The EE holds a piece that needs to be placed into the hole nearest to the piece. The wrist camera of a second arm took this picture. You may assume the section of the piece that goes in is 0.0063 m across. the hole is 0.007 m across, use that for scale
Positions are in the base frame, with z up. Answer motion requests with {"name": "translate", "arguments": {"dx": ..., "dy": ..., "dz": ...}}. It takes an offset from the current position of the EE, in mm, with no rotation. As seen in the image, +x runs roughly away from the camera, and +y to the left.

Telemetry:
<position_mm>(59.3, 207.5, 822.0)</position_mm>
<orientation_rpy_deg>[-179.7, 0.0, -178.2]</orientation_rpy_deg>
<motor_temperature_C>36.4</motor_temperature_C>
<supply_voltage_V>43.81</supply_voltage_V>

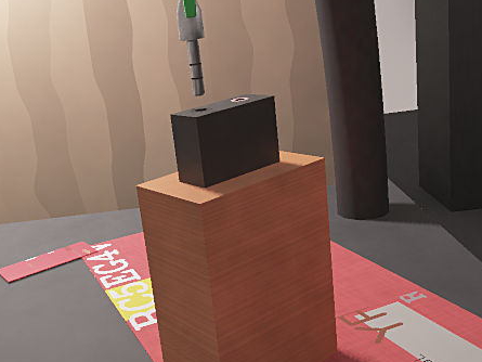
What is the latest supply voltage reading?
43.81 V
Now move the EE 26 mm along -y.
{"name": "translate", "arguments": {"dx": 0.0, "dy": -26.0, "dz": 0.0}}
